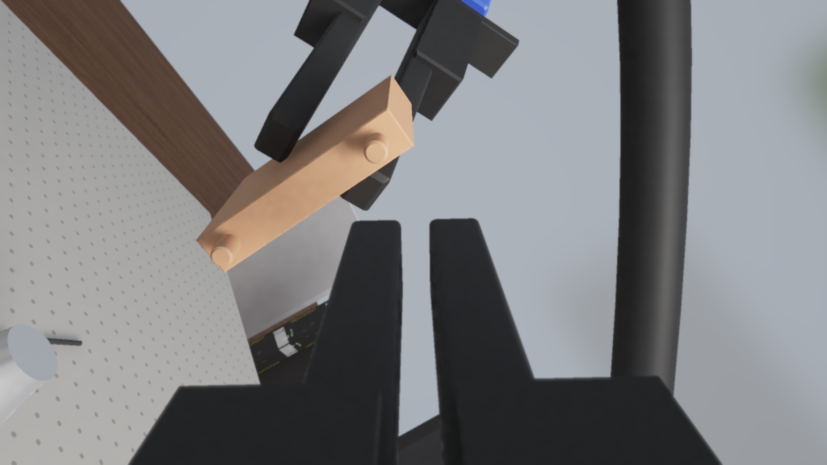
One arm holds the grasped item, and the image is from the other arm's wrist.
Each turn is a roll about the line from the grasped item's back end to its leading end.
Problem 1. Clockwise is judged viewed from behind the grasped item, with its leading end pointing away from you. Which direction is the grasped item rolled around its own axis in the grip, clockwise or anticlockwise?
Anticlockwise

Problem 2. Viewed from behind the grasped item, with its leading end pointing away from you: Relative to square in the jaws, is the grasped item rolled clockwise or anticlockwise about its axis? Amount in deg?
Anticlockwise, 24 deg

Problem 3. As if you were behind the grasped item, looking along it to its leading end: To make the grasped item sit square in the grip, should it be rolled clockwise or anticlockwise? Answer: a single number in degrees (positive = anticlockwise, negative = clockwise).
-24

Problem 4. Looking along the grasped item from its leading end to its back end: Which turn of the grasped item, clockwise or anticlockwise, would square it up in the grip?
Anticlockwise
